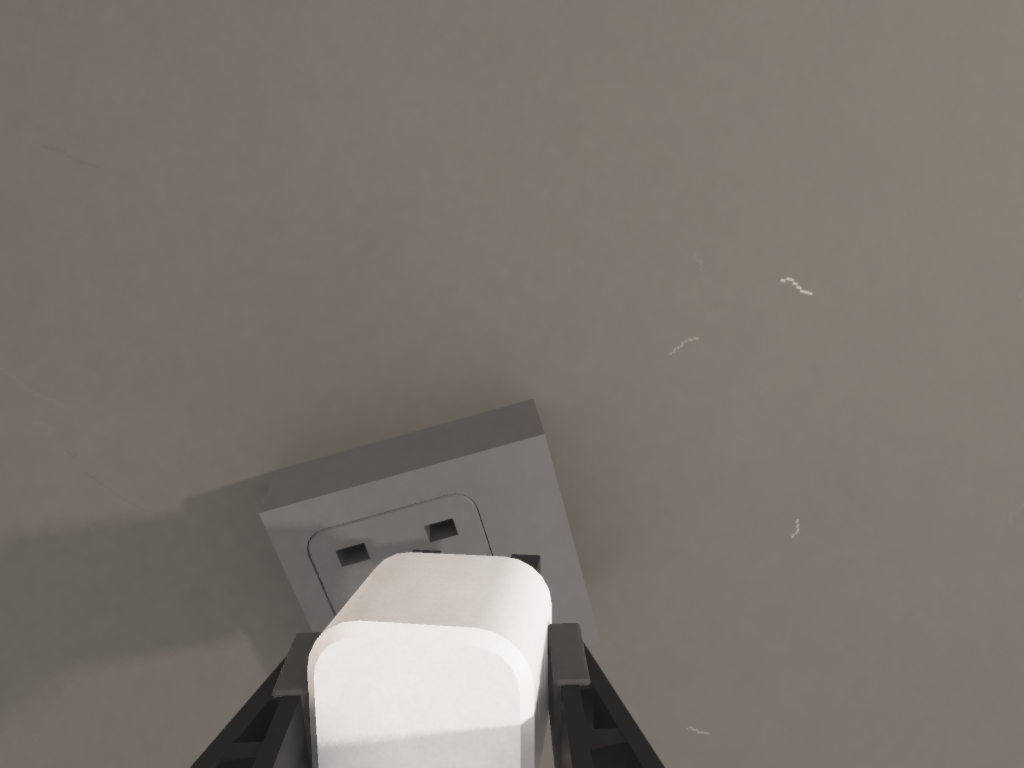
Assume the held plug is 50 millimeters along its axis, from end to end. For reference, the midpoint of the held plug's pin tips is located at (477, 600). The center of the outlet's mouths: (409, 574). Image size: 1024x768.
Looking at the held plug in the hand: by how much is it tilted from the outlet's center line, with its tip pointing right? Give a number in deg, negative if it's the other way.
14

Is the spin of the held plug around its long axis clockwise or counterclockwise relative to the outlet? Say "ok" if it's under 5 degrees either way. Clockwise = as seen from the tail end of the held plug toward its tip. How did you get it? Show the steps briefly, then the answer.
Across its tip, its midline runs from (415, 597) to (541, 604)
Matched to the outlet, that would run from (418, 611) to (539, 589)
So it's rolled about 14° clockwise
Final answer: clockwise

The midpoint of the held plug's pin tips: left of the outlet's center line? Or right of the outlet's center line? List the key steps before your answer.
Tip at (477, 600), outlet at (409, 574)
Gap along the axis ≈ 18.0 mm
Pushed straight in, it lands at (473, 554)
Its miss has a component of 65.1 px right
Scale that way ≈ 4.1 px/mm
Offset = 65.1 / 4.1 = 15.9 mm
Final answer: right

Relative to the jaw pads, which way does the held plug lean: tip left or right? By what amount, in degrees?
9 degrees right

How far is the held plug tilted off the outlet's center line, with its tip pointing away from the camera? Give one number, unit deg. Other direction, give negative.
12

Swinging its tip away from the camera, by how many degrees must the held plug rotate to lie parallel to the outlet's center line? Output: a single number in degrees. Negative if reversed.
-12

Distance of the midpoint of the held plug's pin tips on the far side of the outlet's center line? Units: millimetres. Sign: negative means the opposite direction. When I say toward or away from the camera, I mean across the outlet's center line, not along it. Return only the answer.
-5.0

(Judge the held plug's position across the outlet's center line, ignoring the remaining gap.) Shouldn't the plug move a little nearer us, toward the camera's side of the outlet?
No
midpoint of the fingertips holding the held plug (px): (440, 669)
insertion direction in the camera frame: [-0.10, -0.36, 0.93]
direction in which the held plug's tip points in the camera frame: [0.14, -0.15, 0.98]
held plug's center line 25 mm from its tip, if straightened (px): (484, 683)
